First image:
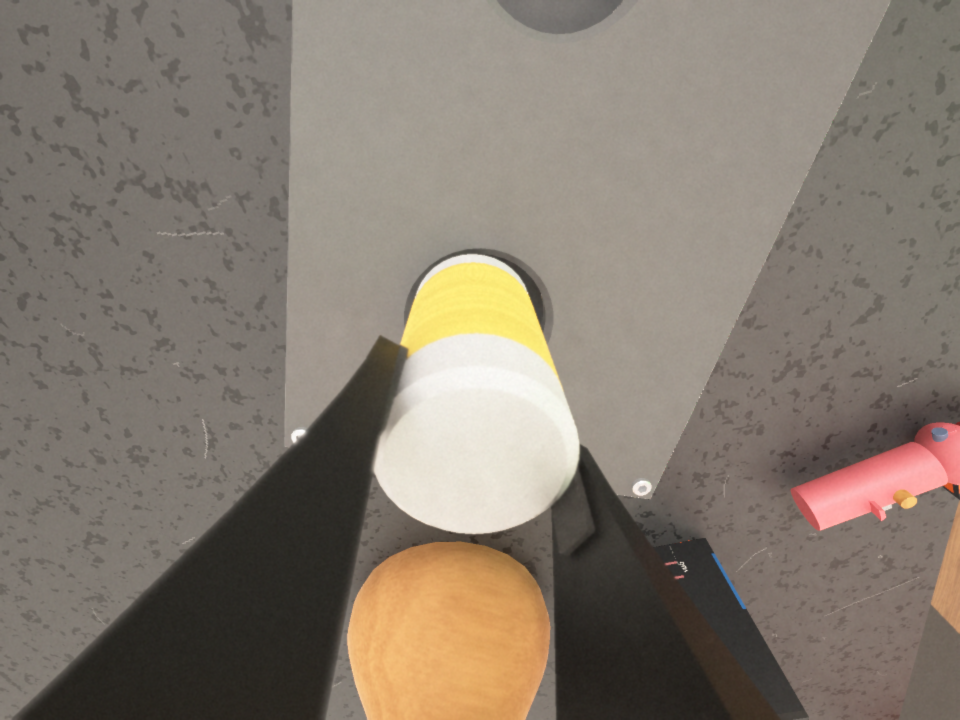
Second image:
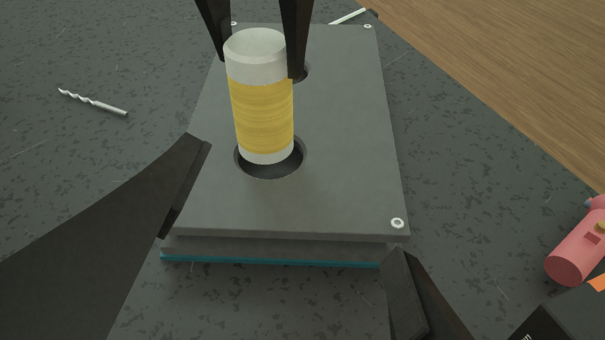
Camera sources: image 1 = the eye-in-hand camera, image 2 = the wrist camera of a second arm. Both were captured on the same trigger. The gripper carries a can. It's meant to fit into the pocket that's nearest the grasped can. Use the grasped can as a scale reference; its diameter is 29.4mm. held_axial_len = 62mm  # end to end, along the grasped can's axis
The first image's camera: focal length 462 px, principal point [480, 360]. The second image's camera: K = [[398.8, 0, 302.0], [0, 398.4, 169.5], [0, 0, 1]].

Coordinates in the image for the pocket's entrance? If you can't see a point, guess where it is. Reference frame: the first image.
[478, 323]

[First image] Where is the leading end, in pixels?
[472, 309]

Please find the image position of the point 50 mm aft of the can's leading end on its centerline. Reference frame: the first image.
[474, 419]

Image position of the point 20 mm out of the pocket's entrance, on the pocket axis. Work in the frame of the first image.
[480, 357]

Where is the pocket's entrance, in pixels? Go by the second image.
[270, 152]

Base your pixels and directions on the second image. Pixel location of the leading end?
[266, 147]

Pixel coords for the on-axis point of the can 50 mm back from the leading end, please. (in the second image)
[259, 65]

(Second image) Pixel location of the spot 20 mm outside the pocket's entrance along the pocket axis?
[267, 123]

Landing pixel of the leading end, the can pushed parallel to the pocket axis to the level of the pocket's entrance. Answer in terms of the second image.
[266, 148]

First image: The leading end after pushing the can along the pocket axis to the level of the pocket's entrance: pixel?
[472, 309]

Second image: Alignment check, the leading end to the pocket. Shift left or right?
Right

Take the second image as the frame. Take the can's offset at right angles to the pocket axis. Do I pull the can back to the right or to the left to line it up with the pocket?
right

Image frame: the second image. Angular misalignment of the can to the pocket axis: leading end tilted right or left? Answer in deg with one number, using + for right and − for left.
0

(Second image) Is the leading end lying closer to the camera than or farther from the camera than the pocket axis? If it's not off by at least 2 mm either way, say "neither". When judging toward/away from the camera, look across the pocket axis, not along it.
Farther
